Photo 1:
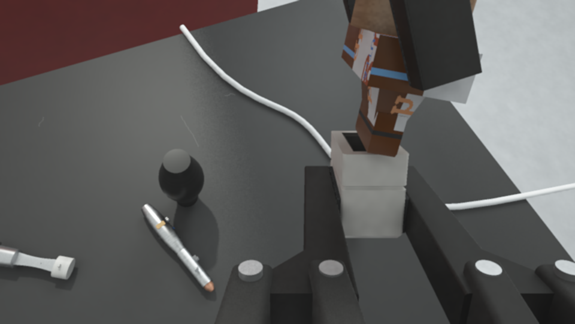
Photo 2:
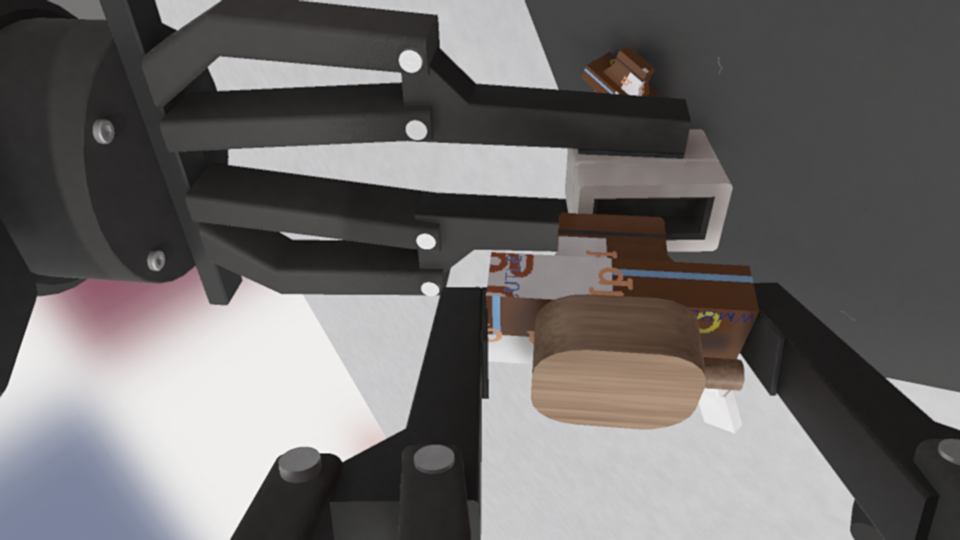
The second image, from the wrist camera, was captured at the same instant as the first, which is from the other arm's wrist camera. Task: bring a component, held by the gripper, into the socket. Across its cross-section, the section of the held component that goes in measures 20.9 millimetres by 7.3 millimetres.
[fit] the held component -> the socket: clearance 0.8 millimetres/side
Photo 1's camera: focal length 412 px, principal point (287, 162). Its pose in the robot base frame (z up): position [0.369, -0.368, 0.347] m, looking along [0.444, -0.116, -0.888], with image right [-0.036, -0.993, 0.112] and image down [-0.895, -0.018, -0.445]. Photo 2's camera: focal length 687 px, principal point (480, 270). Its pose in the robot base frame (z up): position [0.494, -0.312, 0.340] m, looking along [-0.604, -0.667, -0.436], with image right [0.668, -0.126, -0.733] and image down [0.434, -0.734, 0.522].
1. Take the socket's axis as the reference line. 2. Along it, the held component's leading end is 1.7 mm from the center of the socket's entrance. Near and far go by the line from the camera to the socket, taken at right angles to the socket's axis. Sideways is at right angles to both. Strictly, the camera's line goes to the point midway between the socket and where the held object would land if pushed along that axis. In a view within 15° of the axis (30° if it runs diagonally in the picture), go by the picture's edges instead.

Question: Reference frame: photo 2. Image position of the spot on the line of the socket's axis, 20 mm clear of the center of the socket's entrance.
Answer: (671, 282)
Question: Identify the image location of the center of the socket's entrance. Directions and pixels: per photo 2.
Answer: (650, 219)
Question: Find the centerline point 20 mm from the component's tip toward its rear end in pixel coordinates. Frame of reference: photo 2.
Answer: (611, 303)
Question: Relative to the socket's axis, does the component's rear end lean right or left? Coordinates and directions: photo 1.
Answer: Right
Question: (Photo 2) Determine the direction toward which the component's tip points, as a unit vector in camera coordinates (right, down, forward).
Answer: [0.10, -0.76, 0.64]
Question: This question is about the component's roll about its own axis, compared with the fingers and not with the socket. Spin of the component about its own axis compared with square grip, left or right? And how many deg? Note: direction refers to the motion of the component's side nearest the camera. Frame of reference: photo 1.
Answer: 1° right
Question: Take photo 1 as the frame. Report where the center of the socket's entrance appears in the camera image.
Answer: (365, 141)
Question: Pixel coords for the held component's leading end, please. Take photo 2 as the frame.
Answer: (609, 226)
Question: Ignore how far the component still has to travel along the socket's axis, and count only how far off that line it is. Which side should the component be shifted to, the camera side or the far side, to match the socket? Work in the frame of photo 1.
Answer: The far side, 9 mm.
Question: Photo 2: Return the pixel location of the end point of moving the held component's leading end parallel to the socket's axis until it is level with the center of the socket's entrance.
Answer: (607, 221)
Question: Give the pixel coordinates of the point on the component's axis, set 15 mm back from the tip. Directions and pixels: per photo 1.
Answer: (388, 87)
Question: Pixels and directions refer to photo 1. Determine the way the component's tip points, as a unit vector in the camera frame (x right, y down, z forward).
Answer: [-0.18, 0.92, 0.36]
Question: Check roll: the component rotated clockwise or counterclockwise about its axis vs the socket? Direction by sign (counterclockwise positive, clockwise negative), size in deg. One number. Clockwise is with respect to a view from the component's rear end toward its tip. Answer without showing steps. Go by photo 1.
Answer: 0
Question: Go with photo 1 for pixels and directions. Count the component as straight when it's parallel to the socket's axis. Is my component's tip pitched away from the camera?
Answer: Yes.
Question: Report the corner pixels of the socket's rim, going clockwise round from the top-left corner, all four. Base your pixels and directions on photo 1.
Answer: (345, 133), (373, 133), (390, 150), (356, 150)
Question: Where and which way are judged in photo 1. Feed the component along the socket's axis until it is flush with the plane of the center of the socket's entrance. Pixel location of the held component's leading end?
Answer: (373, 148)
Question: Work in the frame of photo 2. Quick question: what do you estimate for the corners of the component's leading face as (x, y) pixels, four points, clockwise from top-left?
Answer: (561, 212), (660, 217), (655, 240), (559, 235)
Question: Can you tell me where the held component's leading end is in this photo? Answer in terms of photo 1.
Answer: (373, 142)
